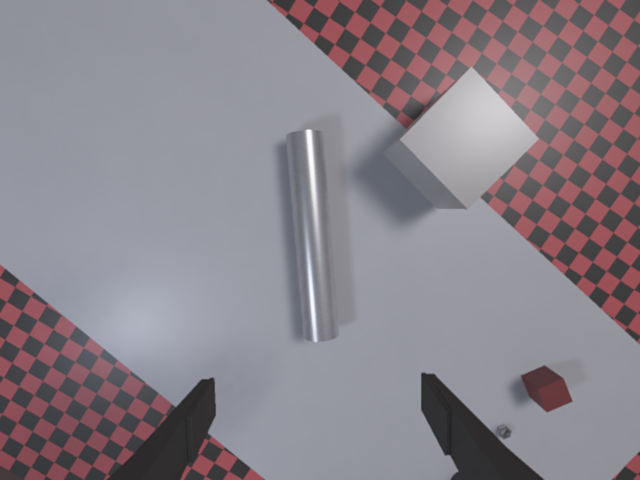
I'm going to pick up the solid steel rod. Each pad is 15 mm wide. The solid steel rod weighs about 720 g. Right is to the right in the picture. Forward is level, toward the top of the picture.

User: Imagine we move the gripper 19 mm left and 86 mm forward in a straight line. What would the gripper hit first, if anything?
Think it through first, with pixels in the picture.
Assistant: Path of the gripper's tip: (318, 393) to (266, 163)
Height above the table: 164 mm to 164 mm
Nothing is in the way.
Answer: Nothing
